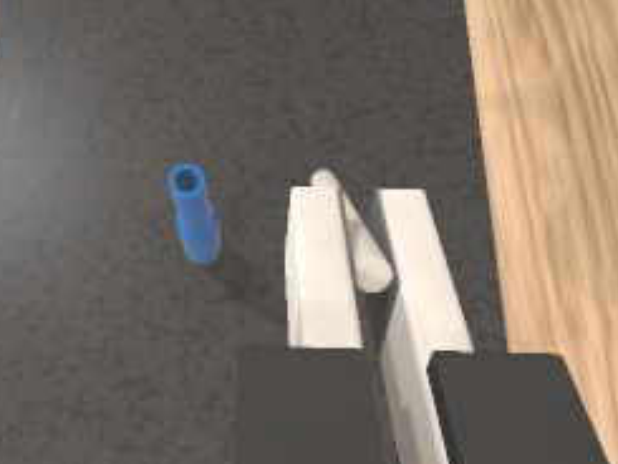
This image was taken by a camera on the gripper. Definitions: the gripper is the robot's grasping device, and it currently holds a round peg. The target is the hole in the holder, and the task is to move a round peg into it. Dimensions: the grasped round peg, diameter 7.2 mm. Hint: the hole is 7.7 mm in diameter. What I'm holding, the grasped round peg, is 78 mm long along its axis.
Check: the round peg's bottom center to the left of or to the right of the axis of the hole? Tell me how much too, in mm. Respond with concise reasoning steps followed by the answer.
Bottom at (323, 181), hole at (186, 180)
Gap along the axis ≈ 2.2 mm
Pushed straight in, it lands at (322, 184)
Its miss has a component of 135.7 px to the right
Scale that way ≈ 3.23 px/mm
Offset = 135.7 / 3.23 = 42.0 mm
=> Right, 42.0 mm

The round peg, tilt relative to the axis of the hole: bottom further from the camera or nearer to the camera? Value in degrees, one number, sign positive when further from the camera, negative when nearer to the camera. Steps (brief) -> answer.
Bottom at (323, 181)
50 mm back along its center line: (349, 231)
If it were straight, that would be at (347, 103)
The difference has a component of 113.0 px nearer to the camera
At about 4.02 px/mm, that's 113.0 / 4.02 = 28.1 mm
Its back end leans asin(28.1 / 50) = 34° that way, so its bottom points further from the camera
=> 34
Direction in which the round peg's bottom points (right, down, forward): [0.02, -0.28, 0.96]
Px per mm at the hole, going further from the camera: 3.0
